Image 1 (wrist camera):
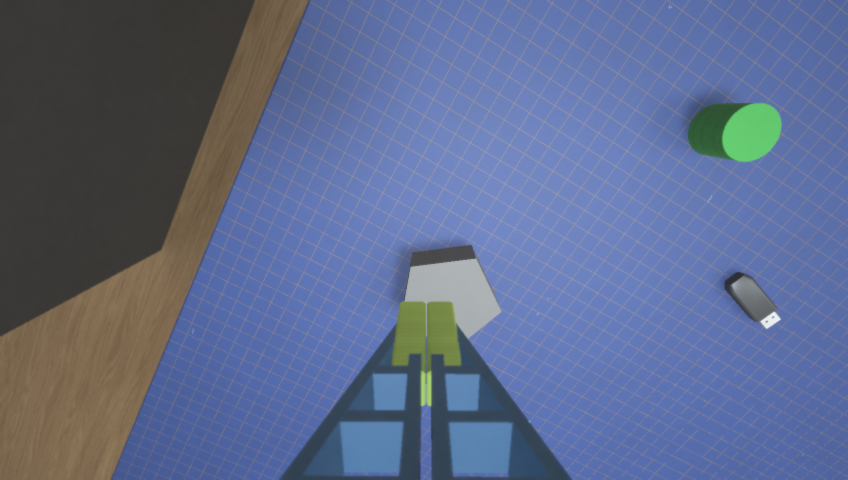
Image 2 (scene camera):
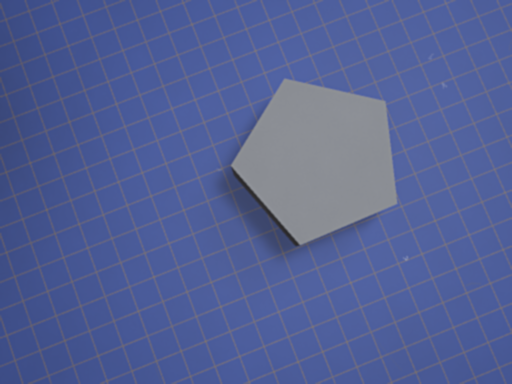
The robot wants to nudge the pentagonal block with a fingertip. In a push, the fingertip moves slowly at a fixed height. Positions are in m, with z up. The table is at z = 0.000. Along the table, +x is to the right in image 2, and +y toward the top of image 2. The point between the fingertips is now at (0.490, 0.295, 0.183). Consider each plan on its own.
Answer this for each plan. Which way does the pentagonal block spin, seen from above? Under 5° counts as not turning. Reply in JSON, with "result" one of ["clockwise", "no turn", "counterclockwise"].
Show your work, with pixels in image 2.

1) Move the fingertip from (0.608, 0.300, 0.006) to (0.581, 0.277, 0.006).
Center of mass: (316, 163)
Path: (415, 78) to (359, 127)
The line of the push goes through the center of mass.
That leaves almost no lever to turn it.
Answer: {"result": "no turn"}

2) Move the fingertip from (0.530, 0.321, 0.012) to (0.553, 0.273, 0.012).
Center of mass: (316, 163)
Path: (250, 31) to (300, 133)
The line of the push goes through the center of mass.
That leaves almost no lever to turn it.
Answer: {"result": "no turn"}

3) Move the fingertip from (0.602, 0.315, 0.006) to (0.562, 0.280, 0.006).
Center of mass: (316, 163)
Path: (403, 48) to (318, 121)
Looking along the push, its line passes 0.014 m right of the center of mass.
Pushing on the right turns it counterclockwise.
Answer: {"result": "counterclockwise"}

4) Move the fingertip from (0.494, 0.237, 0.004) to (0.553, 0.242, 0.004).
Center of mass: (316, 163)
Path: (170, 212) to (299, 201)
Looking along the push, its line passes 0.015 m right of the center of mass.
Pushing on the right turns it counterclockwise.
Answer: {"result": "counterclockwise"}

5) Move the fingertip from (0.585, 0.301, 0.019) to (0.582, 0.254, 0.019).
Center of mass: (316, 163)
Path: (371, 67) to (368, 172)
Looking along the push, its line passes 0.023 m left of the center of mass.
Pushing on the left turns it clockwise.
Answer: {"result": "clockwise"}

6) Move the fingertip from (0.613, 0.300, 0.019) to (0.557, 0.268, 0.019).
Center of mass: (316, 163)
Path: (436, 69) to (312, 140)
Looking along the push, its line passes 0.009 m right of the center of mass.
Pushing on the right turns it counterclockwise.
Answer: {"result": "counterclockwise"}

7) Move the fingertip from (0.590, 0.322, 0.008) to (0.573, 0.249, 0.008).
Center of mass: (316, 163)
Path: (377, 32) to (344, 185)
Looking along the push, its line passes 0.015 m left of the center of mass.
Pushing on the left turns it clockwise.
Answer: {"result": "clockwise"}

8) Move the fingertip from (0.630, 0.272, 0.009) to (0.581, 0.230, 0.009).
Center of mass: (316, 163)
Path: (467, 135) to (362, 228)
Looking along the push, its line passes 0.035 m left of the center of mass.
Pushing on the left turns it clockwise.
Answer: {"result": "clockwise"}
